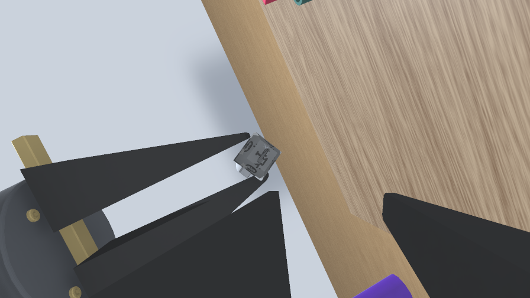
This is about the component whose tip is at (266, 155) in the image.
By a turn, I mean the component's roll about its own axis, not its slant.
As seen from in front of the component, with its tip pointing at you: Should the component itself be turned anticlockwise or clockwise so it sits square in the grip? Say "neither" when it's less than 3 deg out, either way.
clockwise

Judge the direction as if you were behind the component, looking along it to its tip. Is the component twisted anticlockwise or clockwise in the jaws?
clockwise
